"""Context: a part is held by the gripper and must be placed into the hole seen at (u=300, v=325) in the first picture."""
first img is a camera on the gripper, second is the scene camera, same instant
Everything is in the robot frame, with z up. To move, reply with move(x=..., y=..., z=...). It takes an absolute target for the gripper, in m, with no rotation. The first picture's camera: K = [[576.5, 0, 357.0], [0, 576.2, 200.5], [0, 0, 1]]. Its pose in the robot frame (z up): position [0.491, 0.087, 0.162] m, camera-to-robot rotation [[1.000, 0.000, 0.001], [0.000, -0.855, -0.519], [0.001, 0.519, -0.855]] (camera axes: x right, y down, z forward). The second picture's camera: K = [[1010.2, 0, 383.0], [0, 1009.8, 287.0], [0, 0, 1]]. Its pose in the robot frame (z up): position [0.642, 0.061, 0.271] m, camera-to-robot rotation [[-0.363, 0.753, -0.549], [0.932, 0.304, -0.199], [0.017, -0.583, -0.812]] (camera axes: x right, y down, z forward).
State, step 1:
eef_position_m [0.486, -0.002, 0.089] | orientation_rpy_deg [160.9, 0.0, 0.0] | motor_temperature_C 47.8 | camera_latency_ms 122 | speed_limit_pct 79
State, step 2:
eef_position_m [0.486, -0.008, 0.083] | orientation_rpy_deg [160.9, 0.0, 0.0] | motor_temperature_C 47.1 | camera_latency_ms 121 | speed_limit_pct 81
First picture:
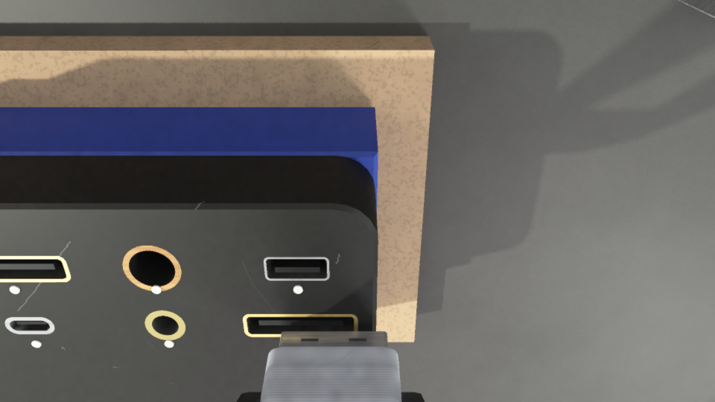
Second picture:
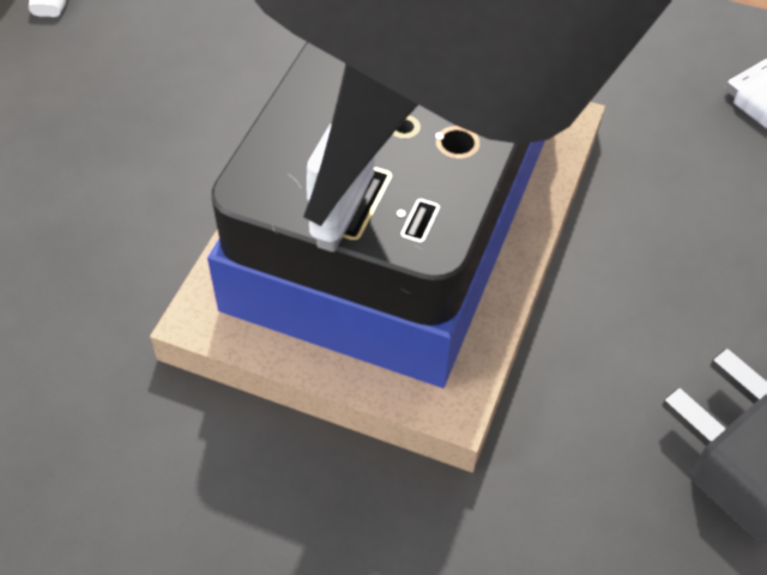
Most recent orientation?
[160.9, 0.0, 0.0]
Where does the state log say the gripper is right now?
[0.486, -0.008, 0.083]
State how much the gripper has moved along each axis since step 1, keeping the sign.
[0.000, -0.006, -0.006]
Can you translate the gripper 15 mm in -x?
move(x=0.471, y=-0.008, z=0.083)
